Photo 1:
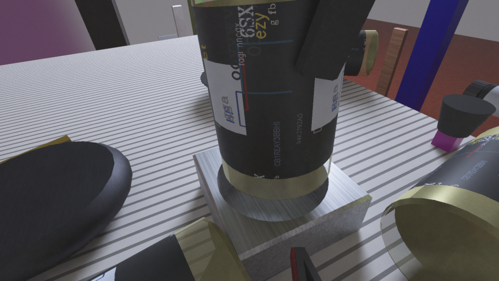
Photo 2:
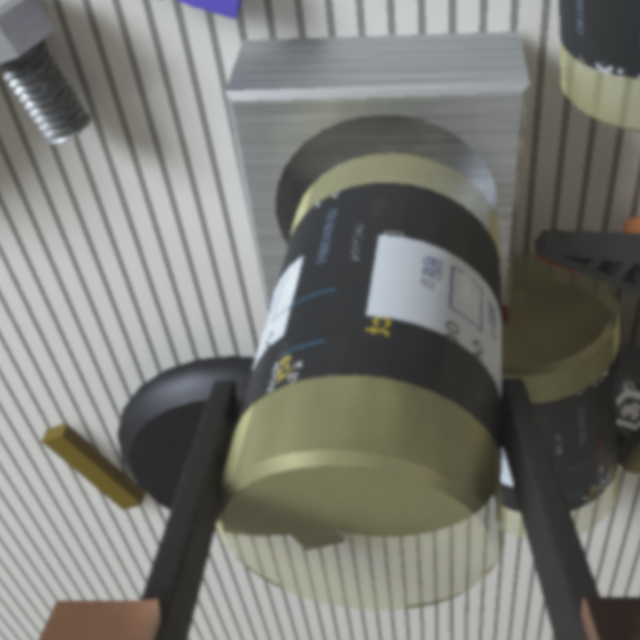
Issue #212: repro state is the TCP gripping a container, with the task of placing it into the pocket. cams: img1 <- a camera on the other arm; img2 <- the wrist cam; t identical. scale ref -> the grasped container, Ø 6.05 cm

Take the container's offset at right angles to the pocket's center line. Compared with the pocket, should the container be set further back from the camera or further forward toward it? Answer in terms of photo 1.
Further back

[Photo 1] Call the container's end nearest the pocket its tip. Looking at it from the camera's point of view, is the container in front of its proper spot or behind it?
front

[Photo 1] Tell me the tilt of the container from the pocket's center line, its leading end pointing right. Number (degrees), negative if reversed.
2

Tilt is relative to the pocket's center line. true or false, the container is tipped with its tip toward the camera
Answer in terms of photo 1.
true

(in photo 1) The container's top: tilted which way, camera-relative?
Away from the camera.

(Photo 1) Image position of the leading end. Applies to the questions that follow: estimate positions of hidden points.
[275, 162]

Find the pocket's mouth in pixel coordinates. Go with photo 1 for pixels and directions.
[271, 173]

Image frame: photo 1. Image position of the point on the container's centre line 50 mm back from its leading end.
[273, 78]

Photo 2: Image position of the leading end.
[397, 236]

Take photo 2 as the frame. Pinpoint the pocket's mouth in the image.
[385, 213]

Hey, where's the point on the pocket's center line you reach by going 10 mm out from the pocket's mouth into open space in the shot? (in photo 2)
[384, 233]

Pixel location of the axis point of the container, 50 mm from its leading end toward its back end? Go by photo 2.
[380, 360]

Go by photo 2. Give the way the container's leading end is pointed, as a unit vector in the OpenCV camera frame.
[0.11, -0.70, 0.70]

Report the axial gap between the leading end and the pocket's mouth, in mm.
12.0 mm

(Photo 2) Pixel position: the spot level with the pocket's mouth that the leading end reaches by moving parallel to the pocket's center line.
[397, 212]

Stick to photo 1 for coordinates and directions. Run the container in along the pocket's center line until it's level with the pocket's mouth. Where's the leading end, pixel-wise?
[275, 177]
